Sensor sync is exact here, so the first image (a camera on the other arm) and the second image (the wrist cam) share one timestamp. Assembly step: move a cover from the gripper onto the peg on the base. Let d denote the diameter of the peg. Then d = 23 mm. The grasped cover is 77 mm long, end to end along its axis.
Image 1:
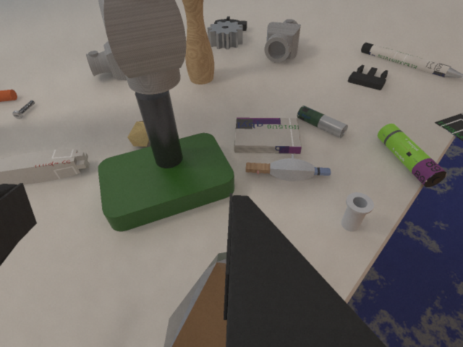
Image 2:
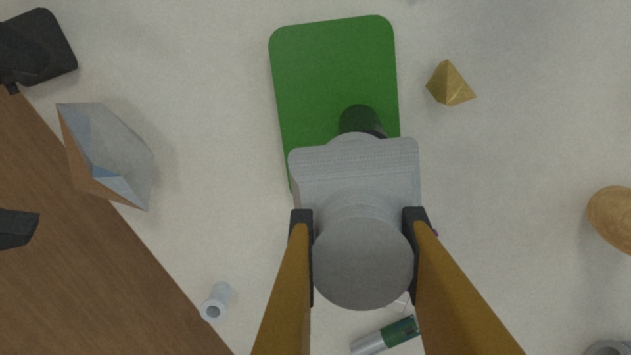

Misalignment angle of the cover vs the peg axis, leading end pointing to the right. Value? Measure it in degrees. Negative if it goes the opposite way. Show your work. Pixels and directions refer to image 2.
Leading end at [355, 171]
50 mm back along its center line: [358, 221]
If it were straight, that would be at [363, 221]
The difference has a component of 4.7 px to the left
At about 3.2 px/mm, that's 4.7 / 3.2 = 1.5 mm
Its tail end leans asin(1.5 / 50) = 2° that way, so its leading end points to the right
=> 2
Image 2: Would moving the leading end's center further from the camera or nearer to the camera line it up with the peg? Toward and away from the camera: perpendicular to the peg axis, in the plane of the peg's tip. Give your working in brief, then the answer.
Image 2: leading end at [355, 171], peg at [367, 155]
Image 1: leading end at [154, 80], peg at [152, 91]
Let g be the gap along the axis, d the offset away from image 2's camera, and s the offset to the right in image 2
s ≈ -6.2 mm
In image 2 it looks 5.1 mm out along the axis: 0.29 g + 0.96 d + 0.05 s = 5.1
In image 1 it looks 6.5 mm out along the axis: 0.88 g + 0.08 d + 0.47 s = 6.5
Solving: g = 10.5 mm, d = 2.5 mm
=> Nearer
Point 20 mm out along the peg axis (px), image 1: [144, 63]
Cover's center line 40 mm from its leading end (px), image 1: [138, 13]
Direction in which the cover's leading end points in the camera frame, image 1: [0.02, 0.67, 0.74]
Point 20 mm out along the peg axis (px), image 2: [370, 169]
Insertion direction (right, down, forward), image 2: [0.03, -0.33, 0.95]
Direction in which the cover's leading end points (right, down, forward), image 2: [0.06, -0.33, 0.94]
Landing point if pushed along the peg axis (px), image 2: [354, 163]
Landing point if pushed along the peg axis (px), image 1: [158, 94]
